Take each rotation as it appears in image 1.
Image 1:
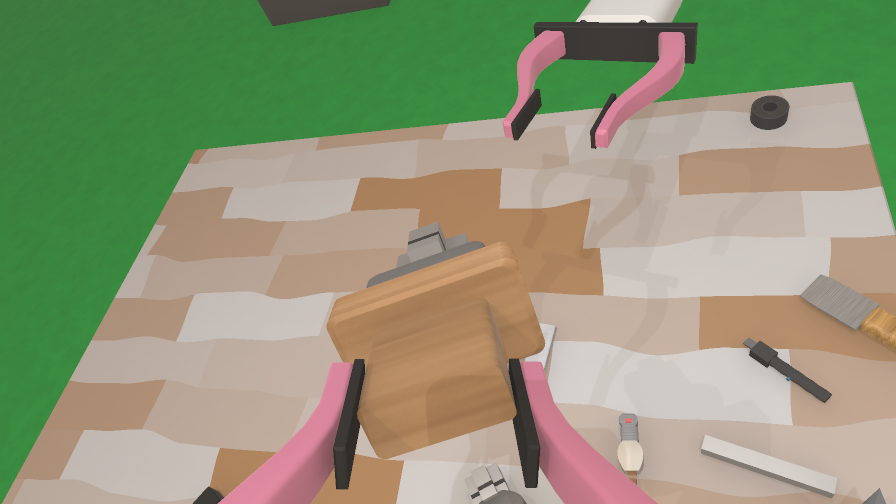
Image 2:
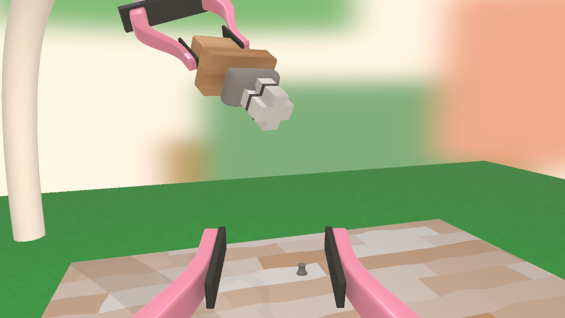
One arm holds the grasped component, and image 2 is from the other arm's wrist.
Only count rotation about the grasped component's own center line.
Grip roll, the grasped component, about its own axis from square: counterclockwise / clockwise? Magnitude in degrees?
21° counterclockwise
